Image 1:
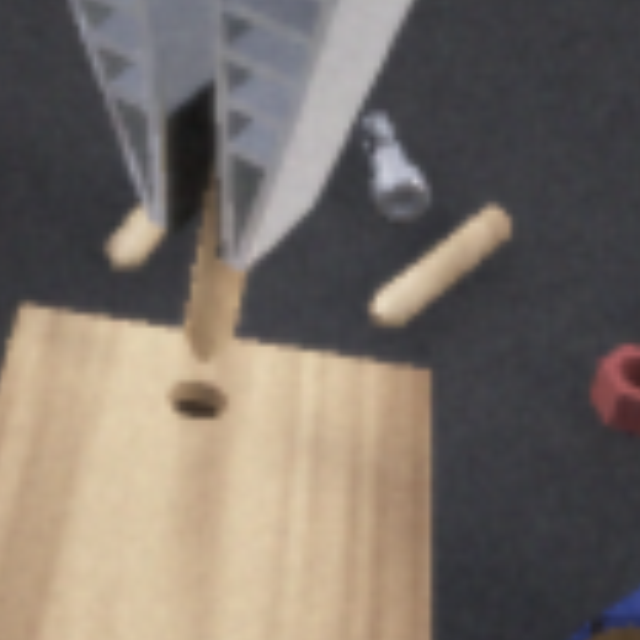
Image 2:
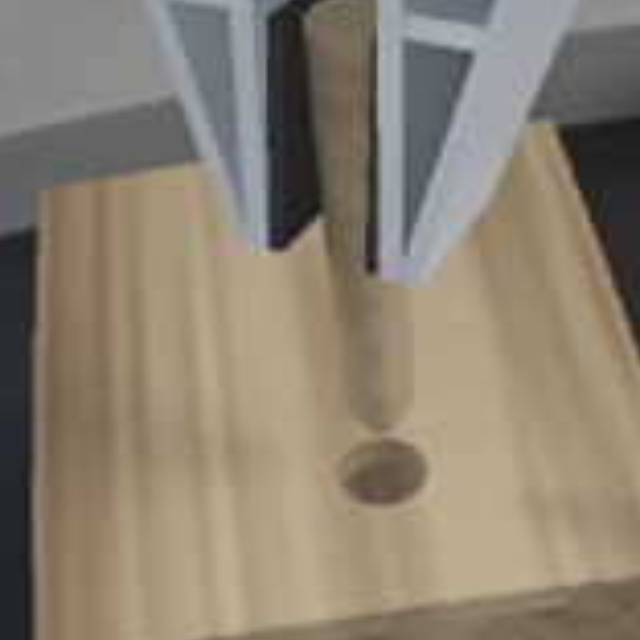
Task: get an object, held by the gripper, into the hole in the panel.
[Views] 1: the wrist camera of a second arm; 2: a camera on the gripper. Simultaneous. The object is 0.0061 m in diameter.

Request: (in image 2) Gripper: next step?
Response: Shift the object 1 mm to the far side. Then guide it straight in.
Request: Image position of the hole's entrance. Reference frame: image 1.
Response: (197, 399)
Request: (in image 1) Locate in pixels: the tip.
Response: (204, 357)
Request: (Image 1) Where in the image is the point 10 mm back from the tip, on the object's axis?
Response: (215, 293)
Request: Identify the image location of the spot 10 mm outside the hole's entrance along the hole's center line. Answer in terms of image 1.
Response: (208, 337)
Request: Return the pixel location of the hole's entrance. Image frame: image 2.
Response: (382, 471)
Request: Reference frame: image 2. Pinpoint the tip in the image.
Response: (381, 425)
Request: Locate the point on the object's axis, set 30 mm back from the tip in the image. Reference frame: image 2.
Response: (358, 123)
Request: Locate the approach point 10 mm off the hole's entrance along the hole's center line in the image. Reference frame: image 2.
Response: (376, 388)
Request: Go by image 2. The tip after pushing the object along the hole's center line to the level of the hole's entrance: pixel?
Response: (384, 476)
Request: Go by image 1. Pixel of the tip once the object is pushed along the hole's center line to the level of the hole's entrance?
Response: (196, 396)
